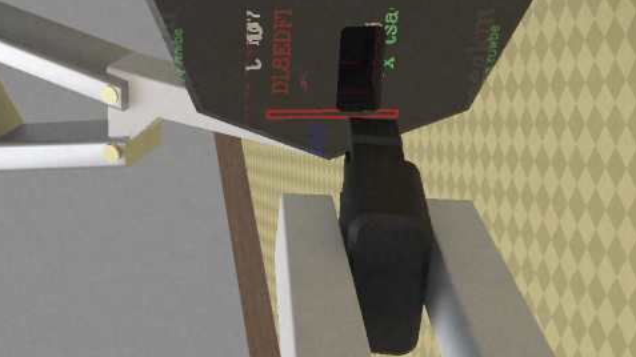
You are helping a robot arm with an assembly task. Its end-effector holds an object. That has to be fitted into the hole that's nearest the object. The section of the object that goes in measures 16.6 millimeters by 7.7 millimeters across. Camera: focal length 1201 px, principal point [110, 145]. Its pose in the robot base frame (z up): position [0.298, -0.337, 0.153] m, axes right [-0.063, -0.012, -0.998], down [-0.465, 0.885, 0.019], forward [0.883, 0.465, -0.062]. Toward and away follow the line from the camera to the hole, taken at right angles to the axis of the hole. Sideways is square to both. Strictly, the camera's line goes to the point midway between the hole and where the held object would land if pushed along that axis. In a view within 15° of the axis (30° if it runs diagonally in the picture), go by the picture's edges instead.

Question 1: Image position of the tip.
[367, 161]
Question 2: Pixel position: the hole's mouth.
[361, 69]
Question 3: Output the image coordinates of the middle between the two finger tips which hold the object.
[372, 230]
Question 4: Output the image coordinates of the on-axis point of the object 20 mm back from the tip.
[374, 213]
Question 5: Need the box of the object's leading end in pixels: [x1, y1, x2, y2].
[339, 116, 397, 204]
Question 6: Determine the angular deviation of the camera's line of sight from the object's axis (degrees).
23.0
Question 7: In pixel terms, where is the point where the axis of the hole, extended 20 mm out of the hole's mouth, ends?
[378, 118]
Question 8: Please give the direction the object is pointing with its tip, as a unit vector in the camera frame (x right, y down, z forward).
[0.15, -0.38, 0.92]
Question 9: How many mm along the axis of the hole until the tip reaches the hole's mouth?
29.9 mm
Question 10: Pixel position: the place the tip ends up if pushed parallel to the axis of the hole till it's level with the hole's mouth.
[343, 84]
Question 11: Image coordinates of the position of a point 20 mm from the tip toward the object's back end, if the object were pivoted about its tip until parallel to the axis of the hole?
[388, 225]
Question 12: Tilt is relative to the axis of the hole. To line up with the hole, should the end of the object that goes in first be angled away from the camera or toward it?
toward
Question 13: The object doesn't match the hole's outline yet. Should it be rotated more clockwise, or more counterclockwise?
It should be rotated more counterclockwise.
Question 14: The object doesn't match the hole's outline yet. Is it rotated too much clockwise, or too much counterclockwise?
It's rotated too much clockwise.
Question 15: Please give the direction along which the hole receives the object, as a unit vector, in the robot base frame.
[0.99, 0.00, -0.10]
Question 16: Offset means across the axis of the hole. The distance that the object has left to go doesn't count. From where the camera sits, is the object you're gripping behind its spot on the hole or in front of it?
Behind
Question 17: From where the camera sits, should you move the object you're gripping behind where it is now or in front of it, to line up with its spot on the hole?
In front
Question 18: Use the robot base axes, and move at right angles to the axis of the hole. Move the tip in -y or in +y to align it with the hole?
-y
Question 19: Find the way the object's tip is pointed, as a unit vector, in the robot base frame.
[0.97, 0.09, -0.21]
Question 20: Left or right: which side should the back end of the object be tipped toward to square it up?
Right
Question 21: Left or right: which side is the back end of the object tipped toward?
Left
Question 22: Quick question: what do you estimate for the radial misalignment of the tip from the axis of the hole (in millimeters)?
4.2
